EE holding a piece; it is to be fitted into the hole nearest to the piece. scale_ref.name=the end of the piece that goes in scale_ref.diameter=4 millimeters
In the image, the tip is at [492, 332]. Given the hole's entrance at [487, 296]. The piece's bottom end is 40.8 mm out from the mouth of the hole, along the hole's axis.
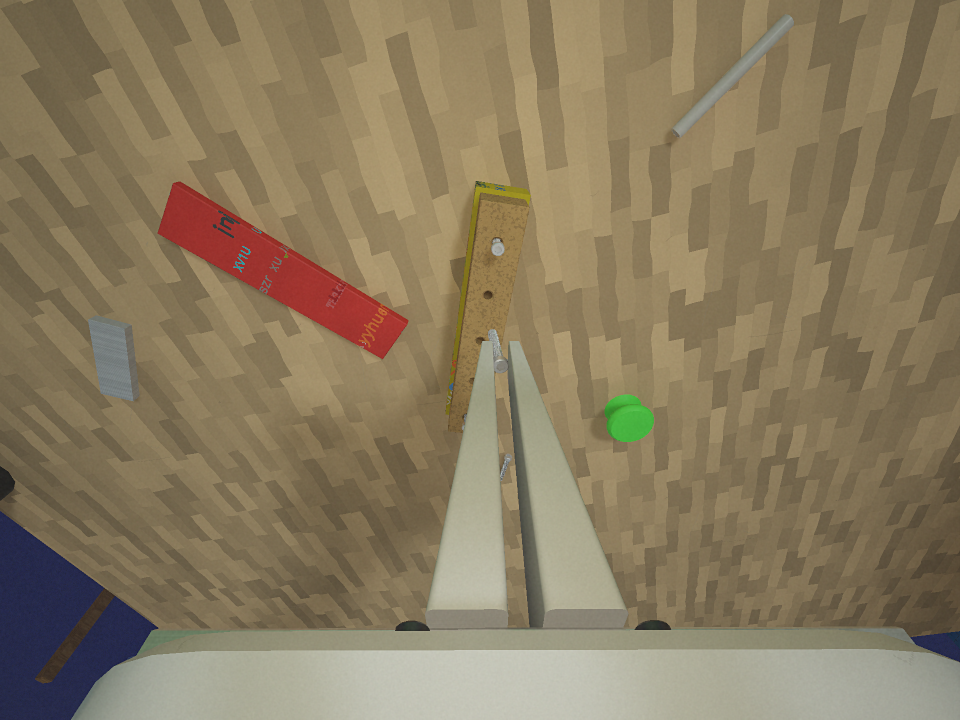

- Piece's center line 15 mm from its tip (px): [496, 350]
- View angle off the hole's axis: 23 deg
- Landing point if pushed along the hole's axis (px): [488, 295]
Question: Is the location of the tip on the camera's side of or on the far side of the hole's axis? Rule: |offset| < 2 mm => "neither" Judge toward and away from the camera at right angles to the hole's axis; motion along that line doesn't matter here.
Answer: neither
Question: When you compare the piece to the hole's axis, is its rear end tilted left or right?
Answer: Right
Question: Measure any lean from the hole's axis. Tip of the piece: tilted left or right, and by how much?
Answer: Left by 4°
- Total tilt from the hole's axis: 4 deg
